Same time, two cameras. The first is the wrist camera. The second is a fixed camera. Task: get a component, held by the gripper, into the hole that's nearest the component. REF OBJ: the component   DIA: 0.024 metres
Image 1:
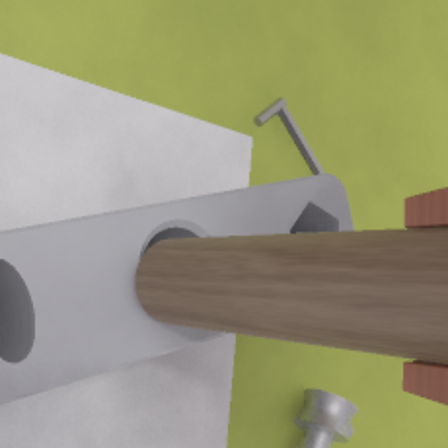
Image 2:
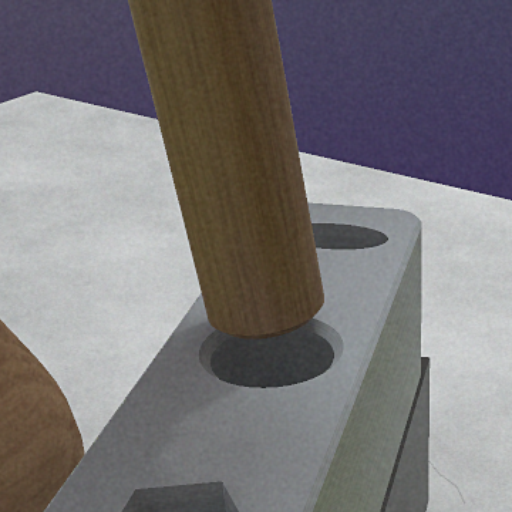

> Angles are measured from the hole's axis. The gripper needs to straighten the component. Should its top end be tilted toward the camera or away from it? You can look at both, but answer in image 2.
toward
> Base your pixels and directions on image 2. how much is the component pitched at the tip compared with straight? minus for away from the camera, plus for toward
+2.5°
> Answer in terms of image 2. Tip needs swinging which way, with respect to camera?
Away from the camera.
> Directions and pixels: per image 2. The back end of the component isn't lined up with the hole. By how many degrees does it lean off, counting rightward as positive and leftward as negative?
-6.1°
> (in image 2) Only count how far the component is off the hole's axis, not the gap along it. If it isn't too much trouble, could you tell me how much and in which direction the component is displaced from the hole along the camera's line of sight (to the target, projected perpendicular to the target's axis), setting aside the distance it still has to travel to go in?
8 mm away from the camera
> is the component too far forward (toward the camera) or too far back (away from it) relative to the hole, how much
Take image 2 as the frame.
too far back, 8 mm
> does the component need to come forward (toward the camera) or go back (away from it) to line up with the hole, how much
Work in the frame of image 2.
forward, 8 mm
